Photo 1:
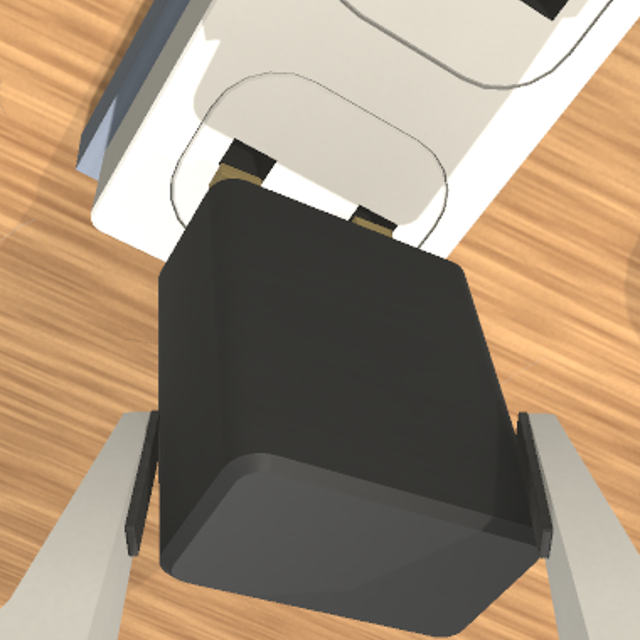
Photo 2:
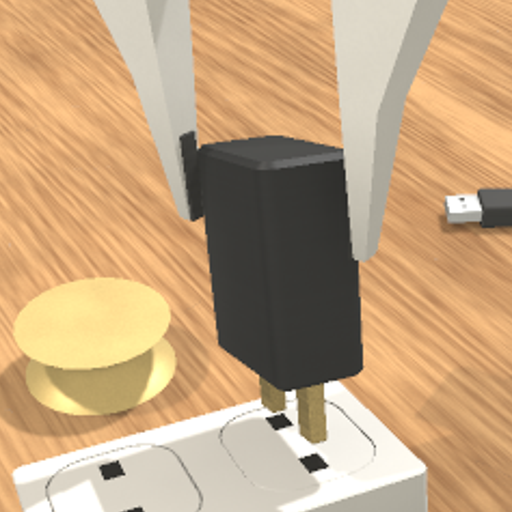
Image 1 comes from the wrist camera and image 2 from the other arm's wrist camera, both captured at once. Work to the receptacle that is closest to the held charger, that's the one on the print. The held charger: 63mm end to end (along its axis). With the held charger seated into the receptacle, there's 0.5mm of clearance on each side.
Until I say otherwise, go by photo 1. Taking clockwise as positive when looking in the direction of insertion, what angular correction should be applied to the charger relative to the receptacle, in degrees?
3°
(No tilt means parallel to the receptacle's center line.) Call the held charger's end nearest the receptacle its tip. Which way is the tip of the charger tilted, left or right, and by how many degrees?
Left, 3 degrees
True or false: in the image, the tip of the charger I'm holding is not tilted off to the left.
False
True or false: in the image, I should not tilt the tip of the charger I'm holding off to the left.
True
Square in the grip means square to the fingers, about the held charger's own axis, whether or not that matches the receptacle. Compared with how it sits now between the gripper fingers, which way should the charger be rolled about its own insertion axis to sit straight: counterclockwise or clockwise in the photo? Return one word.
counterclockwise
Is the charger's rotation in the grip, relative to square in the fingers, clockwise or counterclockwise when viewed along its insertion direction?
Clockwise
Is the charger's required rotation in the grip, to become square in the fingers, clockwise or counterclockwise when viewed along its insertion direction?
Counterclockwise
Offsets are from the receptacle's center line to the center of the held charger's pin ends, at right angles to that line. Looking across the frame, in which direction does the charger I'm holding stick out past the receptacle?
To the left.
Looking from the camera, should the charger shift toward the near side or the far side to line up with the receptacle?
Far side
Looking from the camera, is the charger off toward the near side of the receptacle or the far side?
Near side
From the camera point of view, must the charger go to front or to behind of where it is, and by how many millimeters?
To behind, 2.1 mm
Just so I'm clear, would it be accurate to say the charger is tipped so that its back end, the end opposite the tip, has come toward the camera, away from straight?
No
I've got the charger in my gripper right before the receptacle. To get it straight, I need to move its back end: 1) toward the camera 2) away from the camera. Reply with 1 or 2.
1
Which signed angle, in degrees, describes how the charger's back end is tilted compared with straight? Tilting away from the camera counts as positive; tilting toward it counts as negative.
+7°
